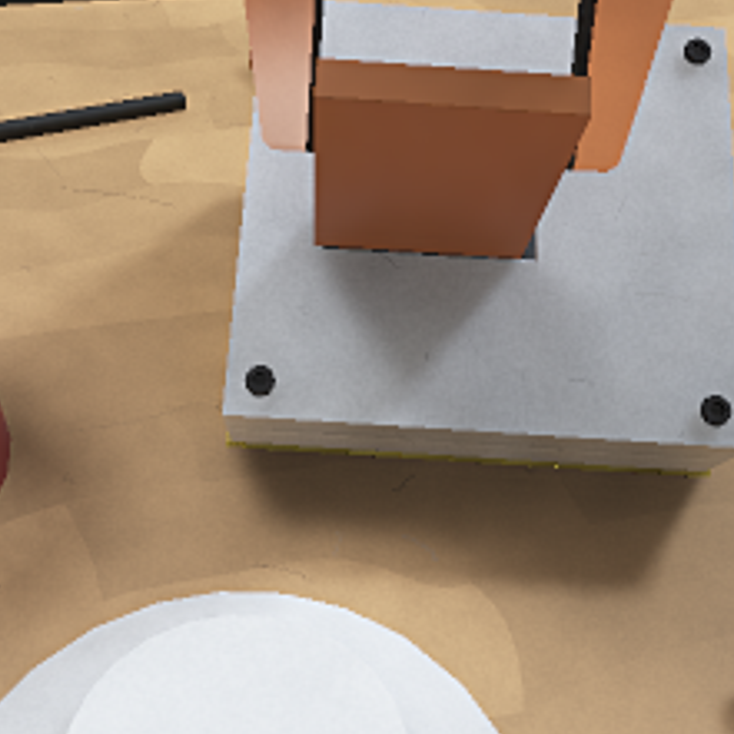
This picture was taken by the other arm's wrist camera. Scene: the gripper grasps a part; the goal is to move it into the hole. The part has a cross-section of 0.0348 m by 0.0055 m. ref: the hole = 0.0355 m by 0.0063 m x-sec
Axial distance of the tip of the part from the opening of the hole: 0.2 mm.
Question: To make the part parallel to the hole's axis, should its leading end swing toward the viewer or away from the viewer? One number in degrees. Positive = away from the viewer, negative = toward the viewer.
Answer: 0
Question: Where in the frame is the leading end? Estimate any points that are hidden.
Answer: [417, 236]
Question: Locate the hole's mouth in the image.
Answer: [430, 234]
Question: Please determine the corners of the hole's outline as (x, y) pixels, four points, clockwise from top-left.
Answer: [326, 209], [535, 224], [535, 259], [323, 245]
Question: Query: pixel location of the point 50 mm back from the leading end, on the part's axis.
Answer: [444, 124]
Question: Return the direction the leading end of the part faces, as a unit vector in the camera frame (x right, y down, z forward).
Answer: [-0.05, 0.42, 0.91]
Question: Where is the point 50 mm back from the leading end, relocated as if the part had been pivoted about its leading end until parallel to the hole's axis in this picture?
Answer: [444, 124]
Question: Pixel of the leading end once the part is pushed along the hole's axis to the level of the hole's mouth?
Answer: [417, 236]
